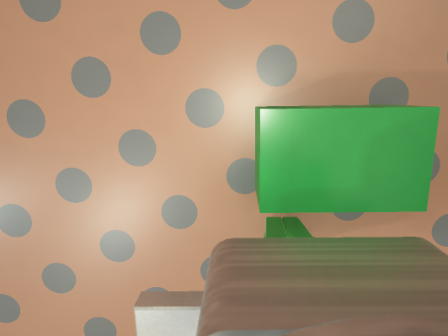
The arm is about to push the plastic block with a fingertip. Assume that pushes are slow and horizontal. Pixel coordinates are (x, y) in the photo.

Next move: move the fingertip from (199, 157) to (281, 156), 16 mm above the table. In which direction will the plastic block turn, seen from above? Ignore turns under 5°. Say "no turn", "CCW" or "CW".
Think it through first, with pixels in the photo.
In the photo, it goes mostly right.
The center of mass is at (333, 154).
The push's line passes through the center of mass.
Pushing right, through the center of mass, slides it with almost no turn.
Answer: no turn
